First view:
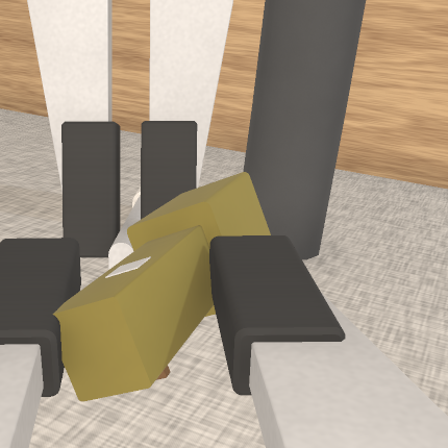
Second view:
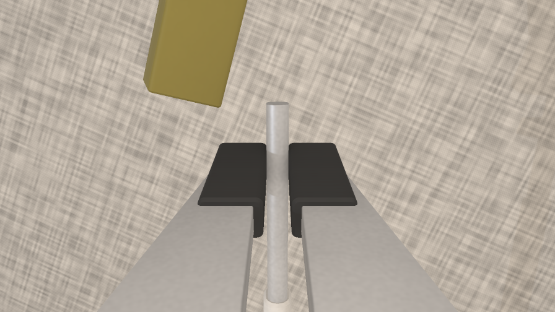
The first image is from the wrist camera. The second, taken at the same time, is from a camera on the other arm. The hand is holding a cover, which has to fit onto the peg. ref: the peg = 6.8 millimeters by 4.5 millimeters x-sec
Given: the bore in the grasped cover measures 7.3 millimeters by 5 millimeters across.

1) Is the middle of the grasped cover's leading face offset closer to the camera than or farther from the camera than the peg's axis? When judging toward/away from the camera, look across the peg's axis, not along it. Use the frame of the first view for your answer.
Closer
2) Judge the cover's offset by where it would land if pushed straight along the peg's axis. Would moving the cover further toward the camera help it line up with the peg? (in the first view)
No
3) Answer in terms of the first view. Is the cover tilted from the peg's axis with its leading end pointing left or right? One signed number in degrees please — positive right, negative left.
15
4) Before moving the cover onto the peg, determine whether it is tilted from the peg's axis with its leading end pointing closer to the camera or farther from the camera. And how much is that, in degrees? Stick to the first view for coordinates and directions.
Closer, 4°
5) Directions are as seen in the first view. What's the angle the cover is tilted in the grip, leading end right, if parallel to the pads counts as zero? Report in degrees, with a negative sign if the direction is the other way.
21
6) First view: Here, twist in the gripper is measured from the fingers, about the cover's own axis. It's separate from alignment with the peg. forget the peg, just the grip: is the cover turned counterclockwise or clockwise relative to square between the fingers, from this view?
counterclockwise
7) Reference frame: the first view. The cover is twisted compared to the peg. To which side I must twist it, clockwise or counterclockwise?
Clockwise
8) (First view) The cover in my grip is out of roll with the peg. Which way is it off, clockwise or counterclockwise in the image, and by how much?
Counterclockwise, by 22°.
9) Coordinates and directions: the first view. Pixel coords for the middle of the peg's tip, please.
(121, 261)
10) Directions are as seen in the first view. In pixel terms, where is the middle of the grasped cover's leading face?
(227, 225)
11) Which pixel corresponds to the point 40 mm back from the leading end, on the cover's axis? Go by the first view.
(134, 314)
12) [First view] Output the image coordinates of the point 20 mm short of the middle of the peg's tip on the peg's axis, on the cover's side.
(103, 301)
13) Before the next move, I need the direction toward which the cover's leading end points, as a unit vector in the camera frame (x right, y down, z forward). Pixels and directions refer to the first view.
[0.38, -0.29, 0.88]
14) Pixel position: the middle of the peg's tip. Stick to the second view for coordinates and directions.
(277, 103)
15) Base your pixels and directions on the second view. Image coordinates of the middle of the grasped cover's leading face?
(179, 93)
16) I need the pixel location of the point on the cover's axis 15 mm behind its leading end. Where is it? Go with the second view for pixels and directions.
(198, 9)
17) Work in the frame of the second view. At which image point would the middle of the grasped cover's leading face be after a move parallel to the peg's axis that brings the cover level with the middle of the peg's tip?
(180, 107)
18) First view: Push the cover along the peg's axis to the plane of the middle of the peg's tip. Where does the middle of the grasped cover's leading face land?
(227, 221)
